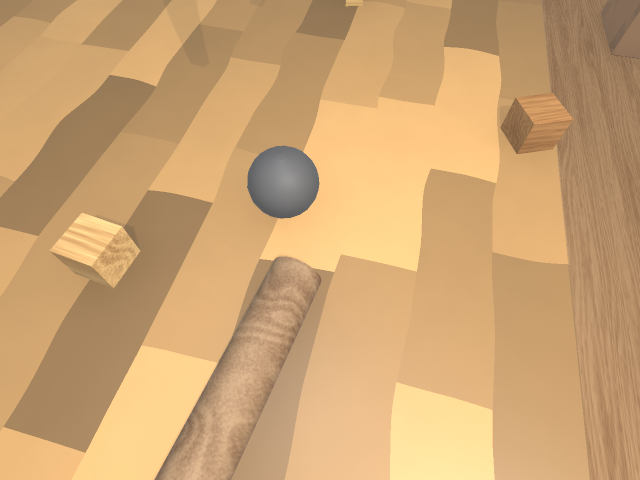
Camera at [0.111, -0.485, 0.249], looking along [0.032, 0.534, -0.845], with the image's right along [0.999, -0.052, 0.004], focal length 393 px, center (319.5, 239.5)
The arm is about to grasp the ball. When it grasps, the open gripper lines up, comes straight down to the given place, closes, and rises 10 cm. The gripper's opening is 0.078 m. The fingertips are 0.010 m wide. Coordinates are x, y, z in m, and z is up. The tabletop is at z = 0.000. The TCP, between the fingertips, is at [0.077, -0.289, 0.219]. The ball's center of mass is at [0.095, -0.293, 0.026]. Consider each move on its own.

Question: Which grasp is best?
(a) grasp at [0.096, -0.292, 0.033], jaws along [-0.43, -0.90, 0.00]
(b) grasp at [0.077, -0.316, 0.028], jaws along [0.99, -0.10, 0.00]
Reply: (a)
